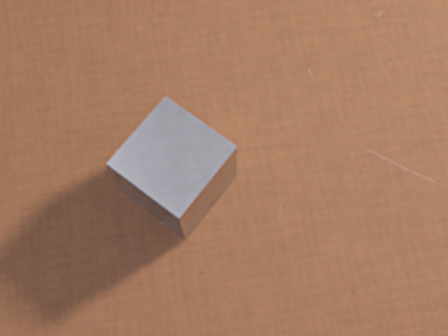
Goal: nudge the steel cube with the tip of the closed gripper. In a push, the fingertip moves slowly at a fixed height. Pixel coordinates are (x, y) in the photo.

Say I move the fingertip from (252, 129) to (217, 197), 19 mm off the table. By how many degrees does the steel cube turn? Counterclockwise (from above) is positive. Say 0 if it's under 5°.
-46
